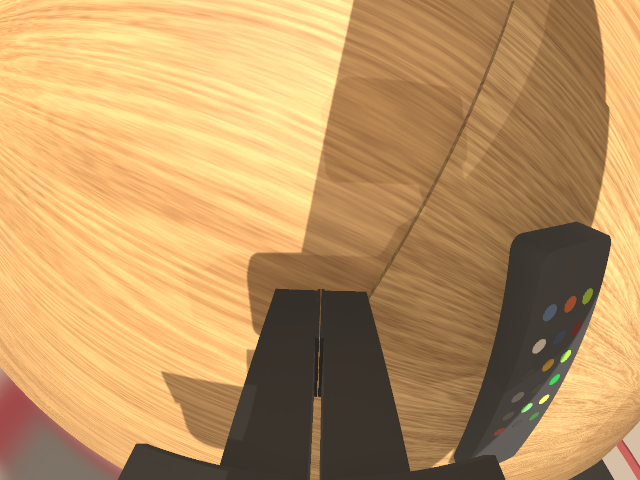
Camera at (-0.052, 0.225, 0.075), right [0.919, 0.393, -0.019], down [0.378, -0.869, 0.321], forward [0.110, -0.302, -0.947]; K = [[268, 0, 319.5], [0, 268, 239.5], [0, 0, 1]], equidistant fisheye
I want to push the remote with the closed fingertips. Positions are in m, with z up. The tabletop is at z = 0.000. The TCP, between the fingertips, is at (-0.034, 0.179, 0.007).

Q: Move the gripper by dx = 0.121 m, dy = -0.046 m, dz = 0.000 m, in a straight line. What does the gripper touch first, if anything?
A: The remote

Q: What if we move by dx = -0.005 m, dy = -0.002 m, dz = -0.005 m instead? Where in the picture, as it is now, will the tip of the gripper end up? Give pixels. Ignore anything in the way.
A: (303, 310)

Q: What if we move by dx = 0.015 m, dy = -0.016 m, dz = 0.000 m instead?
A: (342, 365)

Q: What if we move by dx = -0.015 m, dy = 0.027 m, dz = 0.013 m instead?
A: (304, 237)
